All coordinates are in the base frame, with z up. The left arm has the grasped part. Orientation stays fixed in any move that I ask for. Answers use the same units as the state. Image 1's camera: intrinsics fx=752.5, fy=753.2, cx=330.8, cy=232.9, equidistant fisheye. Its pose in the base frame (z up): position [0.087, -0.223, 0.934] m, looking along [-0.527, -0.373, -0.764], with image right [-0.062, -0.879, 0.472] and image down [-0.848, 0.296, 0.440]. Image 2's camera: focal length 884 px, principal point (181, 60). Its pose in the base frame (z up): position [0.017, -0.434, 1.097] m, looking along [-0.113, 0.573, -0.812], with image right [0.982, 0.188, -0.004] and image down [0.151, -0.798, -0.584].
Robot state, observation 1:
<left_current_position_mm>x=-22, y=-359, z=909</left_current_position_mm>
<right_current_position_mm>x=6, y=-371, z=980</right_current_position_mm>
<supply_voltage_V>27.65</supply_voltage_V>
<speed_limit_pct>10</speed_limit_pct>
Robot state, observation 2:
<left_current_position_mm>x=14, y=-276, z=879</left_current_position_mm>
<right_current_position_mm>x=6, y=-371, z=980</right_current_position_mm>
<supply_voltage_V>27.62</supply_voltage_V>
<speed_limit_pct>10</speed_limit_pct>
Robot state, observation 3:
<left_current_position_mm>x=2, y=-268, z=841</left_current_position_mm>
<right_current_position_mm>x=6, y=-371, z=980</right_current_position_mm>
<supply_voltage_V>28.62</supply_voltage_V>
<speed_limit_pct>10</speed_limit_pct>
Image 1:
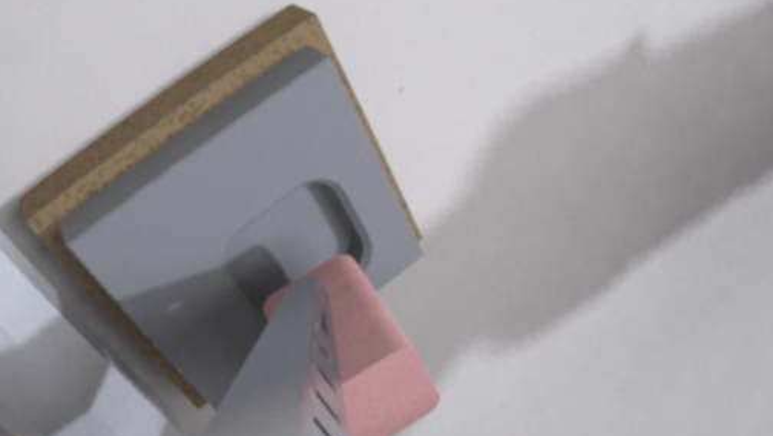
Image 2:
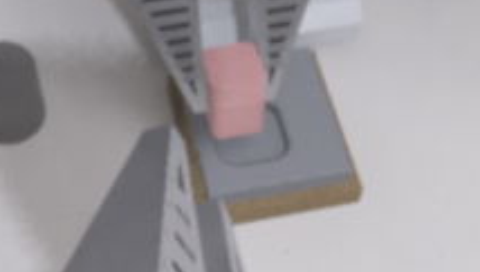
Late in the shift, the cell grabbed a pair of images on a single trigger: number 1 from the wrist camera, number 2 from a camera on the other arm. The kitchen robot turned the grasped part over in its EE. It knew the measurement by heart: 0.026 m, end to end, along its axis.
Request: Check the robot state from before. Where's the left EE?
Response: x=2, y=-268, z=841

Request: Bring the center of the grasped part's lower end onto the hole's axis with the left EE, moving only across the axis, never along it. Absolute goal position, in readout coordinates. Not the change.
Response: x=8, y=-268, z=841

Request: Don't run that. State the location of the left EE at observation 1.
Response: x=-22, y=-359, z=909

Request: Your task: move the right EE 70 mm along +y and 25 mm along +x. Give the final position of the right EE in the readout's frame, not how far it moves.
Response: x=31, y=-301, z=980
